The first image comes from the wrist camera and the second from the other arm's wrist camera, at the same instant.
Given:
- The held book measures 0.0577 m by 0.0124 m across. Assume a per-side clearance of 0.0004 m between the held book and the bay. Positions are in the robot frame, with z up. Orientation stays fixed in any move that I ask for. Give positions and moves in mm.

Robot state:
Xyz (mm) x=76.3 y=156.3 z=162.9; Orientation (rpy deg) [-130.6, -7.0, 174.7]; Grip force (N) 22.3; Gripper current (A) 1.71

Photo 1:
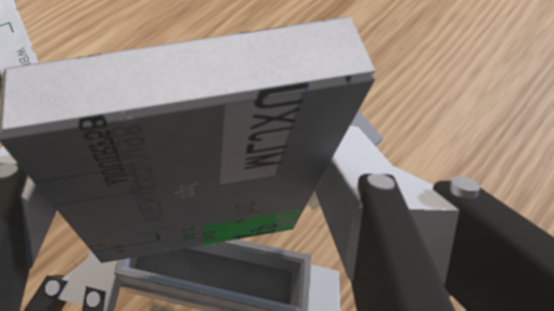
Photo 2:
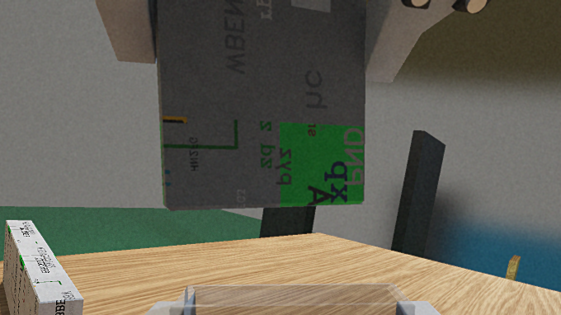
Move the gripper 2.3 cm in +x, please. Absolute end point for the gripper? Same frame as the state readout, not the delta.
x=99.3 y=156.3 z=162.9
